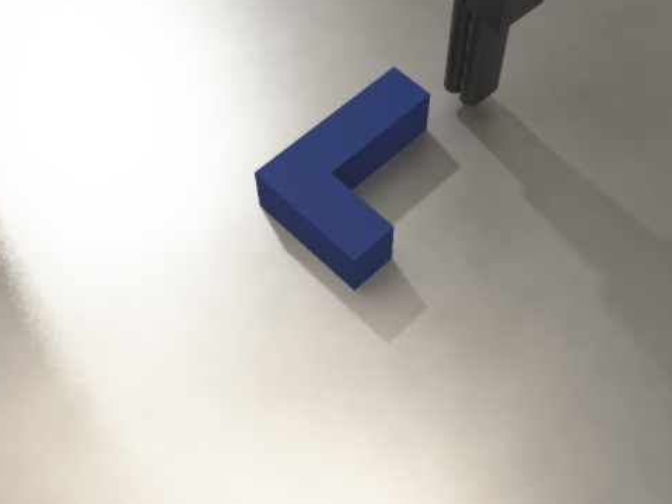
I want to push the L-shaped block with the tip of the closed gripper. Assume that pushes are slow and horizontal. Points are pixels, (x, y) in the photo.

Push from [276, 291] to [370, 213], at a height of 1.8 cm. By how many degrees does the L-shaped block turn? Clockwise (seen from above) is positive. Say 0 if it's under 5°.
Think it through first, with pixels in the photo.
In the photo, it goes mostly right.
The center of mass is at [344, 173]. Projected to the push's height, it's at [344, 168].
The push's line passes below the center of mass.
Pushing right, below the center of mass, turns it counterclockwise.
Answer: -24
